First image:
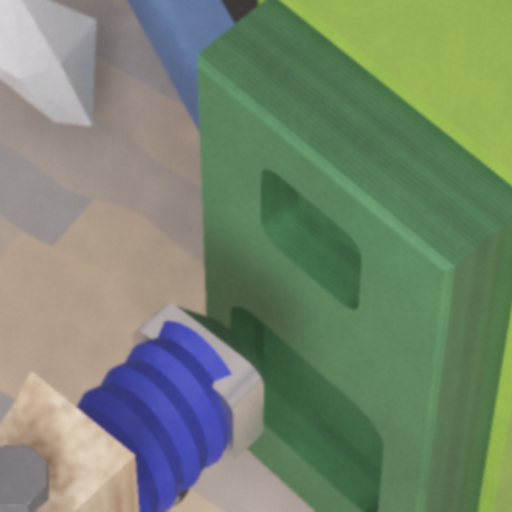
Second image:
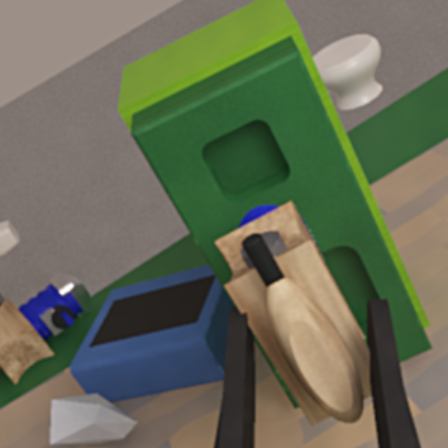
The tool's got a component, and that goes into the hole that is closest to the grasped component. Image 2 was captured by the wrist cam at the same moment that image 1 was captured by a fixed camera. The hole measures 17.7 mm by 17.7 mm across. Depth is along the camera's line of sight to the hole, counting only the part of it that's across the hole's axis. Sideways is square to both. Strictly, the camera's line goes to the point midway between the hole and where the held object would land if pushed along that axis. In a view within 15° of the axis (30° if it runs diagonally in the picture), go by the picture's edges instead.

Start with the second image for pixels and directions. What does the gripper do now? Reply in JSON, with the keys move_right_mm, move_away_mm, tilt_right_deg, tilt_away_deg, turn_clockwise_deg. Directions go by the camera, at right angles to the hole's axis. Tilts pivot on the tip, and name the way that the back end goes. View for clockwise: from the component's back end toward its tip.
{"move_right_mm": -1.8, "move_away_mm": -15.4, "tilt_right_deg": -3, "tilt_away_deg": 3, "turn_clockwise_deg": 1}
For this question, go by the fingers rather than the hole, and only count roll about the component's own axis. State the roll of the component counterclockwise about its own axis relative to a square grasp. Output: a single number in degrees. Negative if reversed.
23
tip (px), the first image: (234, 349)
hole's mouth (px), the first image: (310, 240)
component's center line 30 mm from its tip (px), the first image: (73, 502)
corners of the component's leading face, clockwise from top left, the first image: (210, 315), (257, 351), (257, 383), (211, 347)
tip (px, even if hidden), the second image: (272, 238)
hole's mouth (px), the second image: (246, 162)
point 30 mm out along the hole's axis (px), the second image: (259, 217)
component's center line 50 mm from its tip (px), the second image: (315, 350)
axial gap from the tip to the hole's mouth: 12.0 mm
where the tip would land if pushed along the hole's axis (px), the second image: (267, 216)
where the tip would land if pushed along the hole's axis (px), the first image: (298, 293)
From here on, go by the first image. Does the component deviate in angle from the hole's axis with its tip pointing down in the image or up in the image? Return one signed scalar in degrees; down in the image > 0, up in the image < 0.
-2
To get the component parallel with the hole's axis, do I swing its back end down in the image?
no
